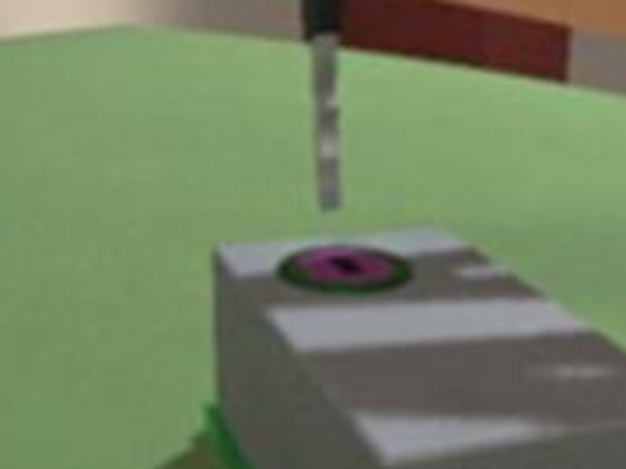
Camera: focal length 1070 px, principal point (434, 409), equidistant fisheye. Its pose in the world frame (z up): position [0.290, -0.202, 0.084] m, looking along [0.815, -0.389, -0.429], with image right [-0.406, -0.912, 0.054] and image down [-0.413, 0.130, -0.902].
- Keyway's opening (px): (345, 265)
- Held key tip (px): (330, 210)
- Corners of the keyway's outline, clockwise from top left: (324, 257), (346, 255), (366, 273), (343, 275)
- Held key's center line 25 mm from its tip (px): (323, 38)
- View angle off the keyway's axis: 72°
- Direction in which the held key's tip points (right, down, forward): [0.04, 0.97, 0.22]
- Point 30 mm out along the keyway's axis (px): (351, 64)
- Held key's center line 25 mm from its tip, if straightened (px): (335, 38)
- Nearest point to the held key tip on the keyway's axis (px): (346, 206)
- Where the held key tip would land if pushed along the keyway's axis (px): (328, 269)
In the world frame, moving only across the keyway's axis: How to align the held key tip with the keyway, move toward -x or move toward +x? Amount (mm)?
+x, 1.5 mm
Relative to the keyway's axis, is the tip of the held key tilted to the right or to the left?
Right
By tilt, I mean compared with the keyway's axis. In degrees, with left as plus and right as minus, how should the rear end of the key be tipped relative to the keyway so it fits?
-4°
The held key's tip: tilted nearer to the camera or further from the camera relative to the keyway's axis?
Nearer
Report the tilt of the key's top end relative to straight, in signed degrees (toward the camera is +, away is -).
-13°
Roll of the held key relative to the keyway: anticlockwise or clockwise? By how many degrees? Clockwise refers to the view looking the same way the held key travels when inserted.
Hard to tell from this view: somewhere between 22° clockwise and 8° anticlockwise. A closer look or another angle would help.
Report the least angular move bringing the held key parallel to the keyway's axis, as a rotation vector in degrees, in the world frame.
[0, -14, 0]
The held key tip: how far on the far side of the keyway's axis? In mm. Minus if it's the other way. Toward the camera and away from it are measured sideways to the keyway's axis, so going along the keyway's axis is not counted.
-2.5
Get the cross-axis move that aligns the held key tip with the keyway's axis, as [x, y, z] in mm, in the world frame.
[1.5, -3.1, 0.0]
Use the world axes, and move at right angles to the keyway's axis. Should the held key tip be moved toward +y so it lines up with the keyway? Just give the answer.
No
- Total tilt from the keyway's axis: 14°
